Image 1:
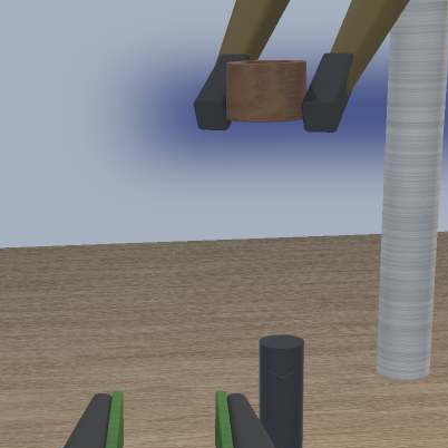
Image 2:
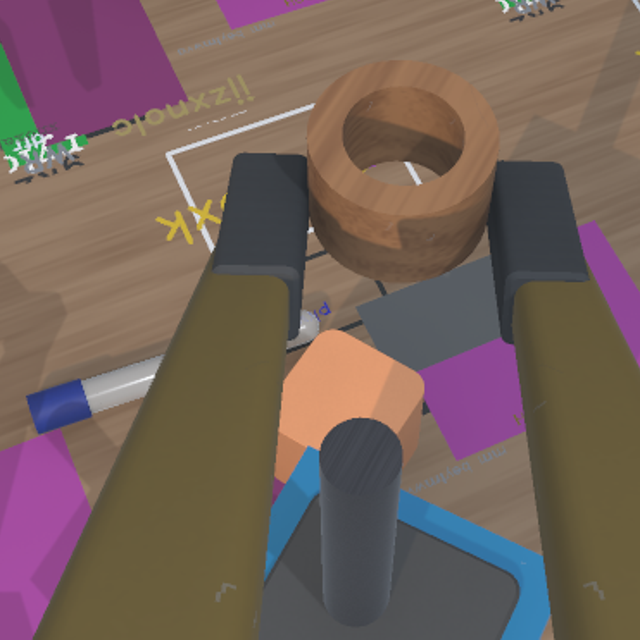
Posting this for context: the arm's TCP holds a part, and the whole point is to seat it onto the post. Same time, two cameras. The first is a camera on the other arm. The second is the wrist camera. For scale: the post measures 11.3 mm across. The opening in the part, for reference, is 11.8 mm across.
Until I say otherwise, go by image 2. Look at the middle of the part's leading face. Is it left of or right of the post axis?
Right
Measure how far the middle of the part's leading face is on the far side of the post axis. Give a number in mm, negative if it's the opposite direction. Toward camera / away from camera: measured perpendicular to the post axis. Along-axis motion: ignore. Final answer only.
3.9
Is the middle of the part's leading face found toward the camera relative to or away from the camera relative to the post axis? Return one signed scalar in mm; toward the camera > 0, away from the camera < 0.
-3.9
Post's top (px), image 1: [281, 341]
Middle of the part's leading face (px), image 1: [266, 118]
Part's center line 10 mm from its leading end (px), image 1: [266, 74]
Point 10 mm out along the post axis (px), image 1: [281, 303]
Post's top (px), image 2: [361, 455]
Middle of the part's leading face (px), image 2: [399, 207]
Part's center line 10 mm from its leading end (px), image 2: [402, 151]
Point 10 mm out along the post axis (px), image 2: [362, 425]
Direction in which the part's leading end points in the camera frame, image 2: [-0.11, 0.53, 0.84]
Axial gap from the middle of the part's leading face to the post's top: 55.8 mm
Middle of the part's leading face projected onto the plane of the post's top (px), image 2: [384, 430]
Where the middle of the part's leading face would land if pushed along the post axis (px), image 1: [265, 344]
